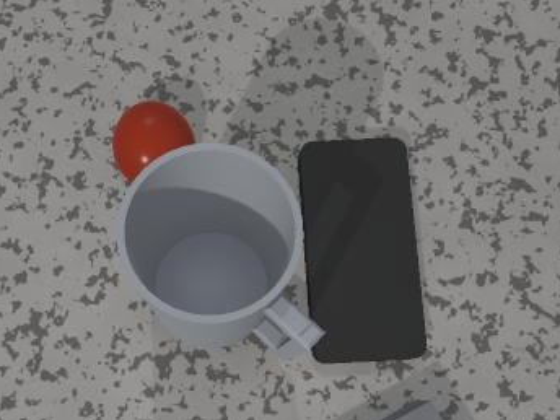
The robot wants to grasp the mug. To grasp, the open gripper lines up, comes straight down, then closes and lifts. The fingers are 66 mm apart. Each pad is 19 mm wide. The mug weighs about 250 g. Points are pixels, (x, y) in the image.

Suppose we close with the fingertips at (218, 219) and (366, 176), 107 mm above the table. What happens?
The fingers miss it, and close on air.
